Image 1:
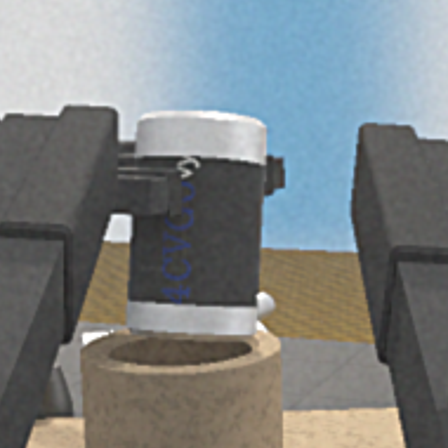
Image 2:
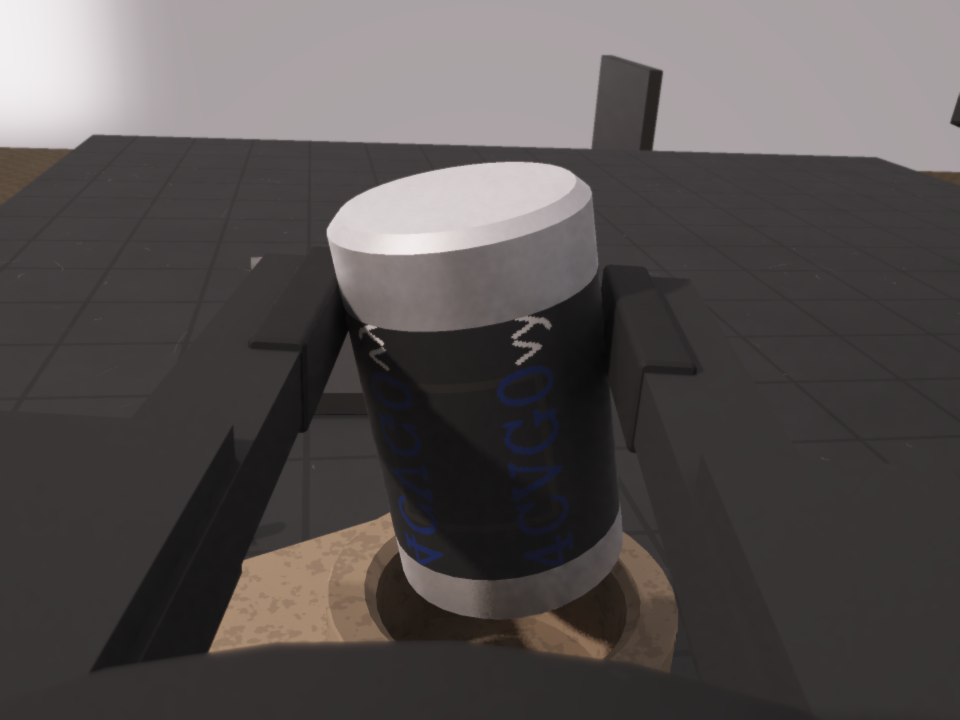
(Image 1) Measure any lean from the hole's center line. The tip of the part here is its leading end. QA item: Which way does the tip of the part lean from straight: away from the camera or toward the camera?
The tip leans 11° toward the camera.
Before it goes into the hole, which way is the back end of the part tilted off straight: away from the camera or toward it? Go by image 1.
The back end is tilted 11° away from the camera.
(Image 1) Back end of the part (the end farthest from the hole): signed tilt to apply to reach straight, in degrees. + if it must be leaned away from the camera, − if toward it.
-11°
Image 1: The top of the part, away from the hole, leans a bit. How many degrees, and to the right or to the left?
5° to the right
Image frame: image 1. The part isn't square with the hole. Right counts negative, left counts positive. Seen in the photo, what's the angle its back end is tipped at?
-5°
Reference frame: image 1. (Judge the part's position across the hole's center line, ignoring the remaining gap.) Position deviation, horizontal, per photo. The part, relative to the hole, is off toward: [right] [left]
Right
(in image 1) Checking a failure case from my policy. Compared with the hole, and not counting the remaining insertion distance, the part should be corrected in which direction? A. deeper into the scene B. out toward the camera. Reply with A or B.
A
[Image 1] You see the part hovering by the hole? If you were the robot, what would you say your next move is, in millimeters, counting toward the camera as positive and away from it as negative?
-4 mm
